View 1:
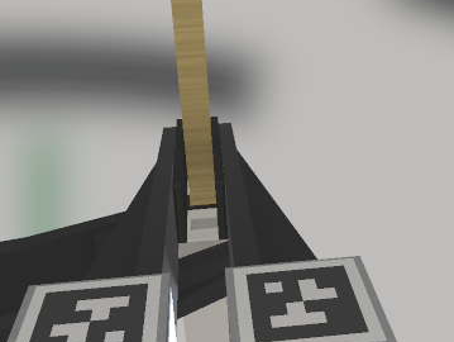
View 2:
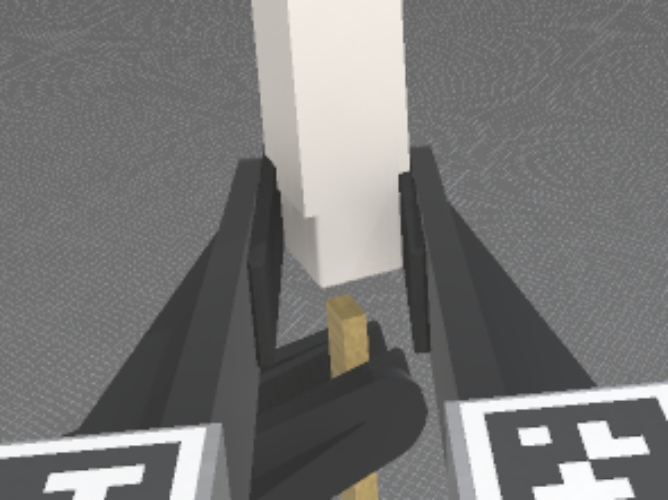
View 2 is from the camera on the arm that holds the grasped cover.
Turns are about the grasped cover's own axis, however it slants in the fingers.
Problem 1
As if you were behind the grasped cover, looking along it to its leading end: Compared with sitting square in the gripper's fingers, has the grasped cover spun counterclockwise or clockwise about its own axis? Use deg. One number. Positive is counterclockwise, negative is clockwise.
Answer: 21
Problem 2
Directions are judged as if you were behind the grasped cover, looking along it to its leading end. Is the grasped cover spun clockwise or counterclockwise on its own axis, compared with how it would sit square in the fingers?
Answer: Counterclockwise
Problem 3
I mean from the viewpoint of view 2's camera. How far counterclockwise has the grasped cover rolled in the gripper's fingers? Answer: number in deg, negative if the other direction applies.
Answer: 21
